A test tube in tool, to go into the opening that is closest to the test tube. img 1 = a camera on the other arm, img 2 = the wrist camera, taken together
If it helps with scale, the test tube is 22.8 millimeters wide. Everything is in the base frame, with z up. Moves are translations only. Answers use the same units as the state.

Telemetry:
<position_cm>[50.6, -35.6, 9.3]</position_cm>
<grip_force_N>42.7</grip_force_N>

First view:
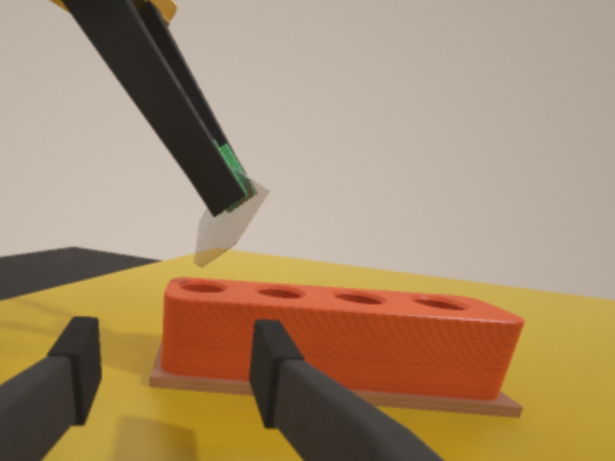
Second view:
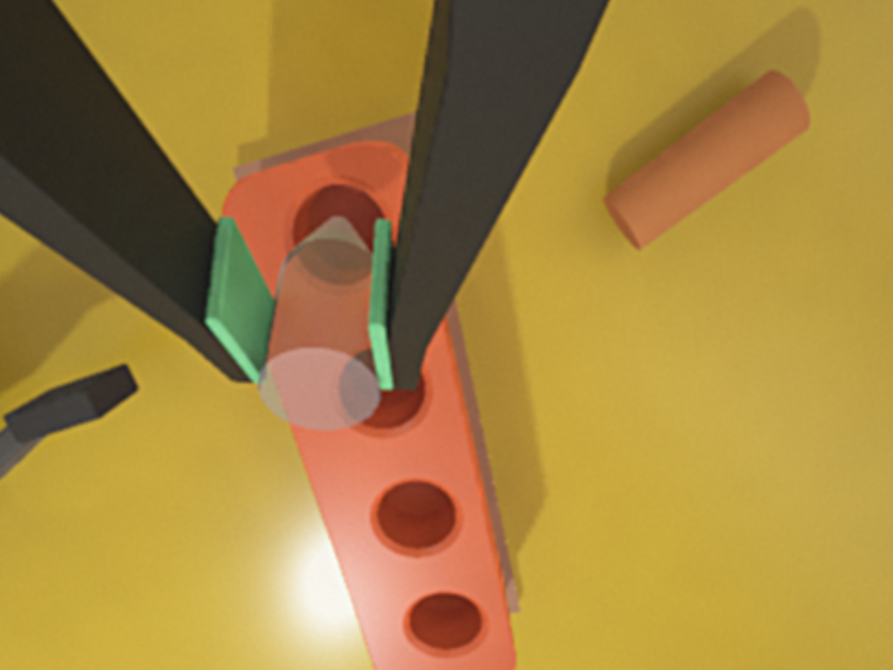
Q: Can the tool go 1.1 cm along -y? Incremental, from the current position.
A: [0.0, -1.1, 0.0]
